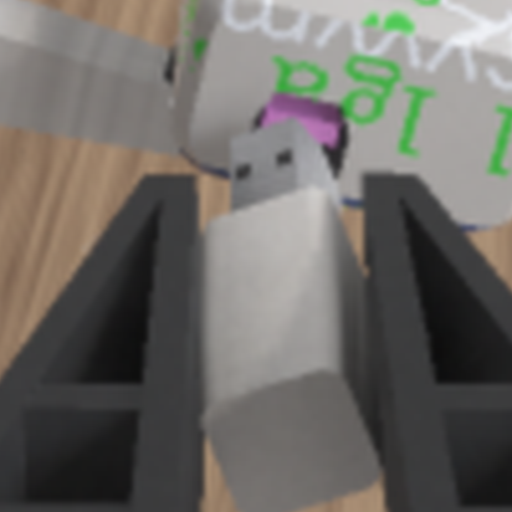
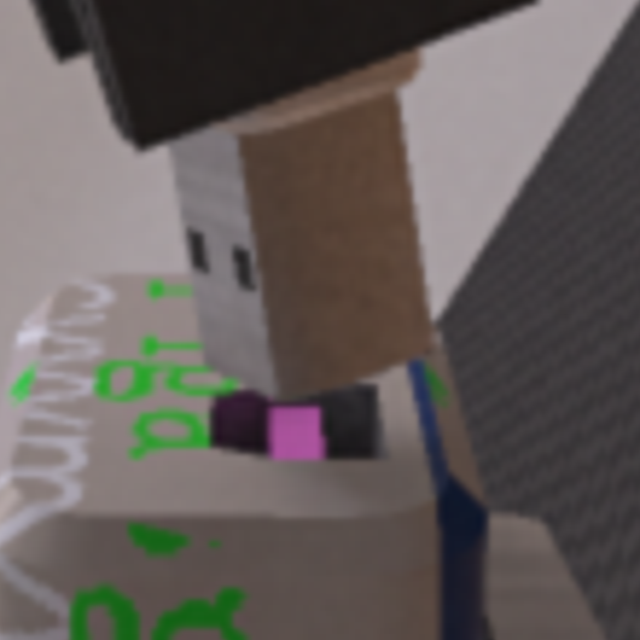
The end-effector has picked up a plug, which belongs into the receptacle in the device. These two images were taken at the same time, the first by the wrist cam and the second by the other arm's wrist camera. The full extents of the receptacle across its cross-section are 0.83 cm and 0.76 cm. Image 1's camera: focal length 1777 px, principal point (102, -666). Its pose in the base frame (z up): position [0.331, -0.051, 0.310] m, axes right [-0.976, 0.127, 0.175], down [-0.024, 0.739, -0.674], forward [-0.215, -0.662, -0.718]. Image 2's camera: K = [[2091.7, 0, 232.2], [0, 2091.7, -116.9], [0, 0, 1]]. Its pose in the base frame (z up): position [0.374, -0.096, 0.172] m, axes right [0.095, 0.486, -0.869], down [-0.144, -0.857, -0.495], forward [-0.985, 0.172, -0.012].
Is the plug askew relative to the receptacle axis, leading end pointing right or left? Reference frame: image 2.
right

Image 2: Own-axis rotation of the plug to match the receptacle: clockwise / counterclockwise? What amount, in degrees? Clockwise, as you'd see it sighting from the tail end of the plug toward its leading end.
33° clockwise

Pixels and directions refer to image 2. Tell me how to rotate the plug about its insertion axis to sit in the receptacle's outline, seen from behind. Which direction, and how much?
Clockwise, 33 degrees

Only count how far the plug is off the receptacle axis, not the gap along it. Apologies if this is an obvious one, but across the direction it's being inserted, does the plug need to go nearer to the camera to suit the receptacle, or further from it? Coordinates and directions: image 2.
further

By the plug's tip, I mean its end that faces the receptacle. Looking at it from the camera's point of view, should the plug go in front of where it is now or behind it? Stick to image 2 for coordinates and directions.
behind

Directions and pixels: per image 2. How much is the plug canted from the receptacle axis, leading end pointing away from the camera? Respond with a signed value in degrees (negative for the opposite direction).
1

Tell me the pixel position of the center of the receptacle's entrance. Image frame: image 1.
(300, 134)

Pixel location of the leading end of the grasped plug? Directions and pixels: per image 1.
(278, 163)

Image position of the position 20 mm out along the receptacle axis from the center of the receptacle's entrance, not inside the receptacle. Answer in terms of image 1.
(303, 321)

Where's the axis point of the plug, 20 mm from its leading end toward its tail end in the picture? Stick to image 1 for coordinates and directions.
(285, 324)

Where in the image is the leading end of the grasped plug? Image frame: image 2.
(311, 359)

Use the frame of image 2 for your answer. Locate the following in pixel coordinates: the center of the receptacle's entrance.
(296, 420)

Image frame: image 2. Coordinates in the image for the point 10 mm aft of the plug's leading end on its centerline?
(277, 136)

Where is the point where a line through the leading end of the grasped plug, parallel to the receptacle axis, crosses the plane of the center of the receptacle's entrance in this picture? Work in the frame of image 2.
(310, 437)

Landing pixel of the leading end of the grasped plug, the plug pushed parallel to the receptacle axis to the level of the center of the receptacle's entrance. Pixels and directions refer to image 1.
(278, 134)

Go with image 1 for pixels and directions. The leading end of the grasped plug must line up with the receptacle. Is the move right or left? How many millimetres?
1.9 mm right

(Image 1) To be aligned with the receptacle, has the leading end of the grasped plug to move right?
yes

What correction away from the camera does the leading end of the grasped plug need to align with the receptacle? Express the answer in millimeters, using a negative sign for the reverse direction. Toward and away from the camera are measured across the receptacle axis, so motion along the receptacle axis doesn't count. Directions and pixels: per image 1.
-0.1
